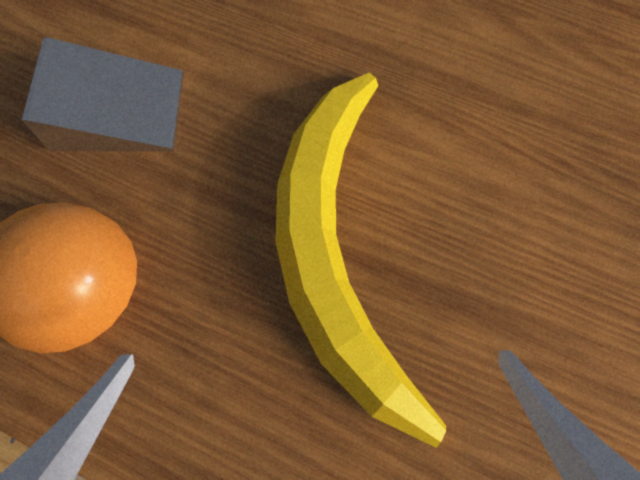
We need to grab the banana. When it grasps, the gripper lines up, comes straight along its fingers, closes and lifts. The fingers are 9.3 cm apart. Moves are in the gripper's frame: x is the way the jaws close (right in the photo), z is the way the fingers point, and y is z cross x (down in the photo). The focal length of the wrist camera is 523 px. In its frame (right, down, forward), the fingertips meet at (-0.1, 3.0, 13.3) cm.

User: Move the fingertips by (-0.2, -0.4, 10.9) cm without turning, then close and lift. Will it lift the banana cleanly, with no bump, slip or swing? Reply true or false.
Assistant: true
